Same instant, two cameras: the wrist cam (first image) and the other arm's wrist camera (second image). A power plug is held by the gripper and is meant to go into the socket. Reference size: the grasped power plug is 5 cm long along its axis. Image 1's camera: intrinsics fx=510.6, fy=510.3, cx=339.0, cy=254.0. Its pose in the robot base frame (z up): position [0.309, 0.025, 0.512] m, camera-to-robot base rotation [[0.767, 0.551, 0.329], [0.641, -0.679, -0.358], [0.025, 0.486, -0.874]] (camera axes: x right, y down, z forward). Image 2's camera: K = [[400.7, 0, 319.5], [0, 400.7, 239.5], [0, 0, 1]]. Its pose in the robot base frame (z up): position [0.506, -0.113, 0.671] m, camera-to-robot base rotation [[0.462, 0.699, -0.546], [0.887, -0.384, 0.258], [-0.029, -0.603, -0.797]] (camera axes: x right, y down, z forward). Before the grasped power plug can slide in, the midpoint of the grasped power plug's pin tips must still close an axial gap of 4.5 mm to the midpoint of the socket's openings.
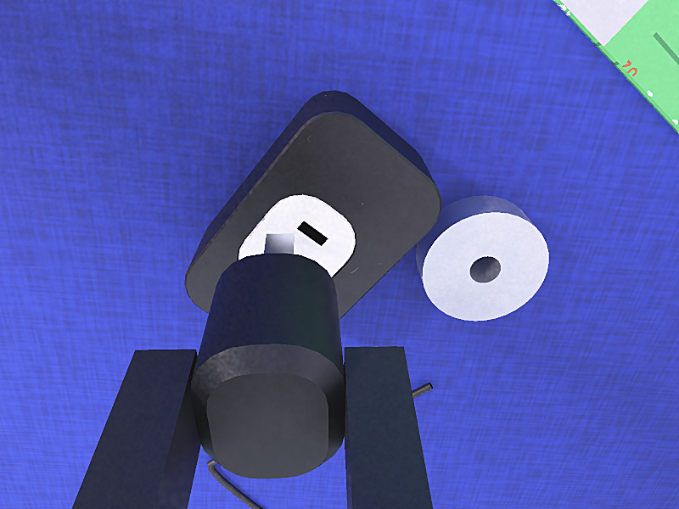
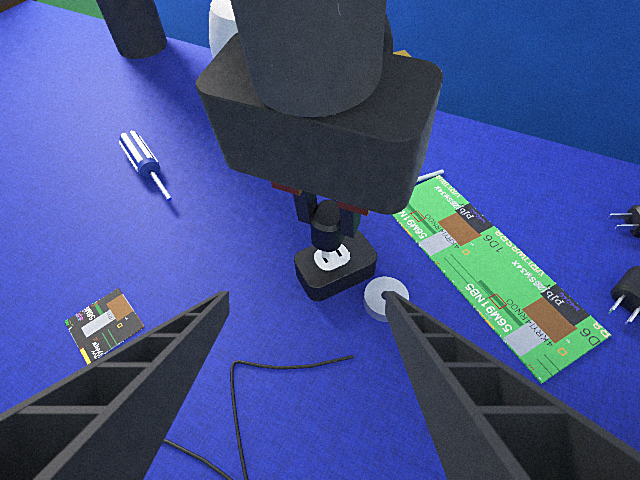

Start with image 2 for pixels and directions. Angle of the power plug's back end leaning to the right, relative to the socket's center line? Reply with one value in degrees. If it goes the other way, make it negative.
1
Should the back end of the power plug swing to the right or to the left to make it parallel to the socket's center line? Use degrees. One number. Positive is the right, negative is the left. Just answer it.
-1
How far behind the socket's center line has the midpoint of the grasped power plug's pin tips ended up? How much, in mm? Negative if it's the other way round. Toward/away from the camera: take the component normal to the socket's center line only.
2
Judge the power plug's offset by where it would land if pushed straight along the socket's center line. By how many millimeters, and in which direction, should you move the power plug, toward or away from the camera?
2 mm toward the camera
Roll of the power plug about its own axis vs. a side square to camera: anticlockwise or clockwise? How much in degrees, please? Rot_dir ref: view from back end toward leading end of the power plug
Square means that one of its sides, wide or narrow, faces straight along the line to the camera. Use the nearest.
22° clockwise
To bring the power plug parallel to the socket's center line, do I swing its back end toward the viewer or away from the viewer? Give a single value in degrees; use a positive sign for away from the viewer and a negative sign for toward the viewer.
2
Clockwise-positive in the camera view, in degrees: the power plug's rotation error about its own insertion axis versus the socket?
-39°
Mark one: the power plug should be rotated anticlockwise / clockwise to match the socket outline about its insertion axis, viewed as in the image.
clockwise
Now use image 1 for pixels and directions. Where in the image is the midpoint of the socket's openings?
(296, 251)
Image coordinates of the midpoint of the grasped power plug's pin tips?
(281, 259)
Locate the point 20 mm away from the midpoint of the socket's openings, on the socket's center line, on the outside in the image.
(291, 297)
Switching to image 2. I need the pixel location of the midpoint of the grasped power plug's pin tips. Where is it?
(328, 251)
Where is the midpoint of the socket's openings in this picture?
(332, 256)
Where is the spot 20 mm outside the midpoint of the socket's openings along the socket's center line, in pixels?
(331, 241)
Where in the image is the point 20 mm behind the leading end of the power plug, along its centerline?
(328, 237)
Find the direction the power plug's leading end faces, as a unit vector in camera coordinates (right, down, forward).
[0.01, 0.57, 0.82]
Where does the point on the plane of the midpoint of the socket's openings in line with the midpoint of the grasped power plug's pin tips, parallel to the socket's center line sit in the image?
(328, 254)
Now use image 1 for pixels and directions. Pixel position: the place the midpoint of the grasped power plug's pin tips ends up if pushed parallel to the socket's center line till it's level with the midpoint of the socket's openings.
(283, 250)
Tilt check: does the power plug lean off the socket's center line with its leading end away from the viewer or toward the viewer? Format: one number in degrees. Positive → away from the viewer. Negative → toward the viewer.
-1
